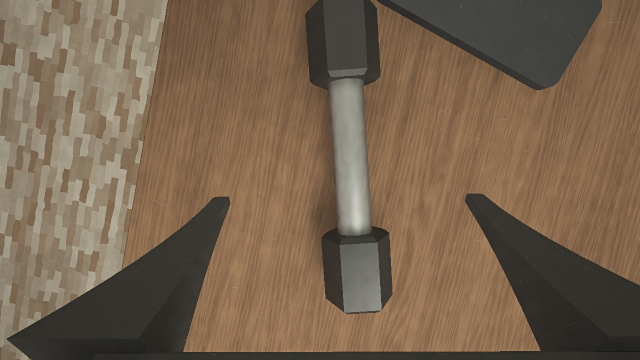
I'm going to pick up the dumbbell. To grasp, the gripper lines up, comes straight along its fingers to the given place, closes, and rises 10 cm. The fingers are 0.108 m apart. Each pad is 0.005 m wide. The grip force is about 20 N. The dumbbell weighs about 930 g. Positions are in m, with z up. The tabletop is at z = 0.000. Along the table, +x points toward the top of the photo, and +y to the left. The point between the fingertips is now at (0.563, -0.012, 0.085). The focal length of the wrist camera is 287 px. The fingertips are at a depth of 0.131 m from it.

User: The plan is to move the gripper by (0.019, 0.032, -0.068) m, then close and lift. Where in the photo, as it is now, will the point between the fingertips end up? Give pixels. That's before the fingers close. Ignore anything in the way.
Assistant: (293, 158)

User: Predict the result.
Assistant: It's held firmly, and lifts cleanly.
